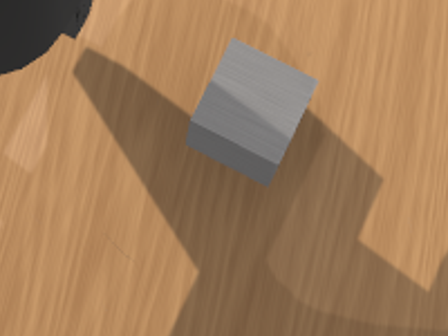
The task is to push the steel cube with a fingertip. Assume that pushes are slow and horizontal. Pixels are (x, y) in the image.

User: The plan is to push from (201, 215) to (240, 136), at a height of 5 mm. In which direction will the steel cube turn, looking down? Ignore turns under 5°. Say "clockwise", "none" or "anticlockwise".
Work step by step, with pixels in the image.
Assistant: In the image, it goes mostly up.
The center of mass is at (250, 113). Projected to the push's height, it's at (247, 120).
The push's line passes through the center of mass.
Pushing up, through the center of mass, slides it with almost no turn.
Answer: none
